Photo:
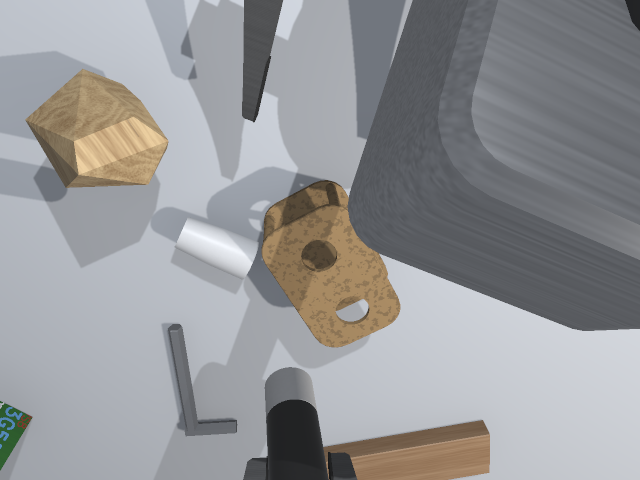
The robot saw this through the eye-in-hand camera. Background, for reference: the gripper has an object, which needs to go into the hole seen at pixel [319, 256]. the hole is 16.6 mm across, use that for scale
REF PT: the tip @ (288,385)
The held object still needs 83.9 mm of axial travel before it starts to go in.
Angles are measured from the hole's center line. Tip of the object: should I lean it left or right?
Right.
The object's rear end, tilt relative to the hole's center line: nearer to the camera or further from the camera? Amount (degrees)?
0 deg
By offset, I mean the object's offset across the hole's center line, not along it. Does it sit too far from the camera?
No.
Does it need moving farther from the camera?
Yes.
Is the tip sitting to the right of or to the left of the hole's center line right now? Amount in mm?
Left, 15.0 mm
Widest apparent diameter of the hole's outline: 36 px
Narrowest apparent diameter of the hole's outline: 32 px
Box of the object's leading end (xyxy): [264, 366, 311, 402]
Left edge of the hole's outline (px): (301,257)
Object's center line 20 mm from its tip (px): (294,437)
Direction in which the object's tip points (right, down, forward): [-0.13, -0.44, 0.89]
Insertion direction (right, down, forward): [-0.07, -0.44, 0.89]
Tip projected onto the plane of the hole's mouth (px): (286,255)
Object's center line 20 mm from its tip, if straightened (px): (289,438)
